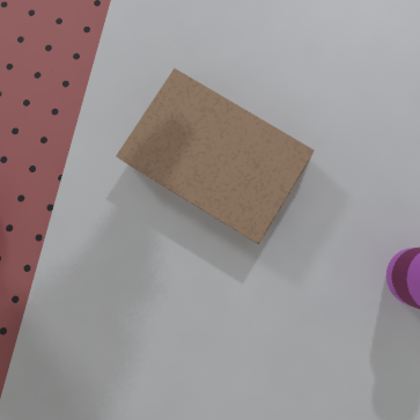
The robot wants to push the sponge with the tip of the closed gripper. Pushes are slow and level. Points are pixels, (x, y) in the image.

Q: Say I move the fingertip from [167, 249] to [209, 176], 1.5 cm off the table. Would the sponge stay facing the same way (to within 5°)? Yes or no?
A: Yes
